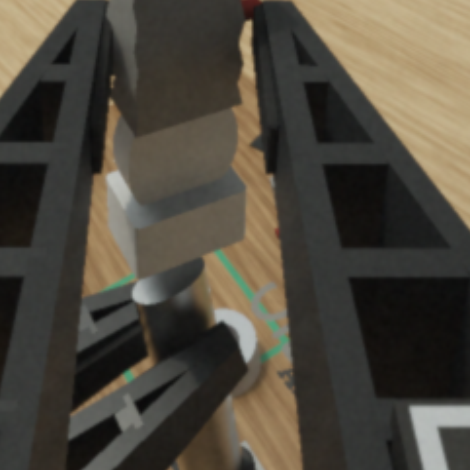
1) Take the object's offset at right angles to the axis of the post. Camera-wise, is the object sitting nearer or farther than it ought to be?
farther

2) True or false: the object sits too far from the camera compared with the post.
True

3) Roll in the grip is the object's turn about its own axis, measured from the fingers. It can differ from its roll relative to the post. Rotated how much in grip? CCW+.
+25°

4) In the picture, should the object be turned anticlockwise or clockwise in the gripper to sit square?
clockwise

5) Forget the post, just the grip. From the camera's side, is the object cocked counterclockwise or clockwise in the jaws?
counterclockwise

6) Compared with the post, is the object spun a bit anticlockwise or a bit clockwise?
clockwise

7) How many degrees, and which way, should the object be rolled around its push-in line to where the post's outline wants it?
2° counterclockwise.

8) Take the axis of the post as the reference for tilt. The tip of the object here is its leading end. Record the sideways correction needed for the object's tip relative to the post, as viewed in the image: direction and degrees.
Right, 9°

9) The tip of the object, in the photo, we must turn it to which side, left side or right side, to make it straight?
right

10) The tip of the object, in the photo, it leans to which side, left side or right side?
left

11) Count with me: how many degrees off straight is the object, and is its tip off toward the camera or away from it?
6 degrees, toward the camera.

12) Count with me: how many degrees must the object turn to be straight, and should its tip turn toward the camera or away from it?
6 degrees, away from the camera.

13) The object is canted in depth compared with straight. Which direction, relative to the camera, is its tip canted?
Toward the camera

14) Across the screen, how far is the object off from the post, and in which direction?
2.5 mm to the right

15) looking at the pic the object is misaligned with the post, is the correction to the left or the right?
to the left
